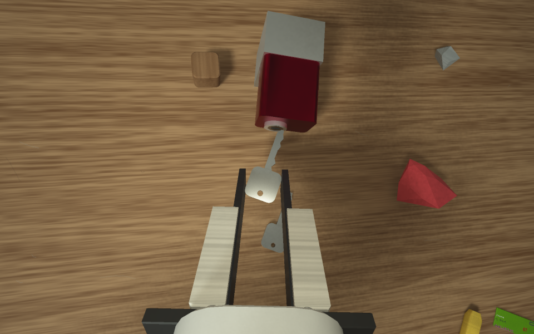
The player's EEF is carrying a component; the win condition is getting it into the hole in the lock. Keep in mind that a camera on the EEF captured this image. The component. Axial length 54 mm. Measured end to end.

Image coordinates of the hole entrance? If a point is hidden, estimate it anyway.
(275, 128)

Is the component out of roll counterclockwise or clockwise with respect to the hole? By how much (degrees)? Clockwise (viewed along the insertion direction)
Hard to tell from this view: somewhere between 38° clockwise and 16° counterclockwise. I'd look again from closer, or from another side.

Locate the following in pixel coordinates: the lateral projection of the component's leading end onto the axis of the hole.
(274, 134)

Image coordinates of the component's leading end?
(282, 130)

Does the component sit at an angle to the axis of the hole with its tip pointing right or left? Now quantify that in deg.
15° right

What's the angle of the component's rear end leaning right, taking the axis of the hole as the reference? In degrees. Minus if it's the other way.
-15

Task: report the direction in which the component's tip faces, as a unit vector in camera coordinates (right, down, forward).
[0.33, -0.92, 0.20]

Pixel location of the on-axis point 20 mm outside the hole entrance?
(273, 153)

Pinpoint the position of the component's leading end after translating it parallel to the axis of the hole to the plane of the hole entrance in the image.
(283, 124)

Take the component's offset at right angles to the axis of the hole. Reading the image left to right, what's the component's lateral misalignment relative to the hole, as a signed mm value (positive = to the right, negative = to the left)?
+5.6 mm

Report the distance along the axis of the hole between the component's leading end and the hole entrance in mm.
4.6 mm

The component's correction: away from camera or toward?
Away from the camera.

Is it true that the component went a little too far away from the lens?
No
